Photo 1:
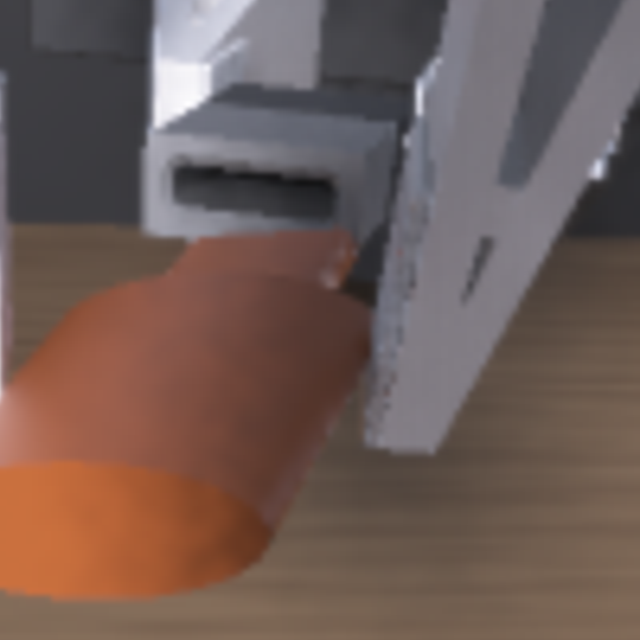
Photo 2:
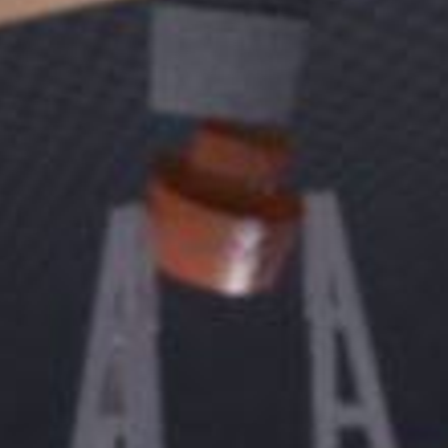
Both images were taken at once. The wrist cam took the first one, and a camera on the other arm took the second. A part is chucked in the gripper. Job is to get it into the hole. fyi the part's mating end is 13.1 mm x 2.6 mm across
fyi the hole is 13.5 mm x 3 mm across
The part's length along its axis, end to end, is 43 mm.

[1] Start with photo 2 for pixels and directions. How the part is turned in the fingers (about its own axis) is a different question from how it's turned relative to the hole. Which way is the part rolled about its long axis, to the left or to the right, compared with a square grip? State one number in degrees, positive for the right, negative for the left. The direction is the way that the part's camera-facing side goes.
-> -14
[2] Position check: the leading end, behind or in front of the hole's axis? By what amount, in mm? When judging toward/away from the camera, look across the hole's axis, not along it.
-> 2.1 mm behind
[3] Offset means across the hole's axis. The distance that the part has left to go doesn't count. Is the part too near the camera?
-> No
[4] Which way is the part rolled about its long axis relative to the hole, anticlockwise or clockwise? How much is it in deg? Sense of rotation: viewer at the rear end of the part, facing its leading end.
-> 10 degrees anticlockwise
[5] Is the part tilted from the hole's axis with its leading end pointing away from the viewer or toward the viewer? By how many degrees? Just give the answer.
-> 10 degrees toward
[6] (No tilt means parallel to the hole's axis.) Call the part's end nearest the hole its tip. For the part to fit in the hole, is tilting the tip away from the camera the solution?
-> Yes
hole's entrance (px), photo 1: (251, 195)
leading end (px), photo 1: (273, 249)
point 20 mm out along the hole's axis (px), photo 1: (192, 245)
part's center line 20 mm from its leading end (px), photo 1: (192, 366)
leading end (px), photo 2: (244, 134)
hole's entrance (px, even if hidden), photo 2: (221, 94)
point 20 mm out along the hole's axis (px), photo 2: (210, 195)
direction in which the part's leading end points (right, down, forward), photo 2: [0.15, -0.19, -0.97]
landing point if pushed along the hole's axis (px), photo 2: (251, 86)
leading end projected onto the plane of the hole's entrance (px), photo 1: (295, 227)
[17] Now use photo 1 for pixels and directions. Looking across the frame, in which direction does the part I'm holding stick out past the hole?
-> To the right.
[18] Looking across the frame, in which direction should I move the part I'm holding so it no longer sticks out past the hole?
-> To the left.
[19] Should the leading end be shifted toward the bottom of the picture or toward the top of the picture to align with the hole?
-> up
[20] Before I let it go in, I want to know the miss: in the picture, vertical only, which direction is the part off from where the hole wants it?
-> Down
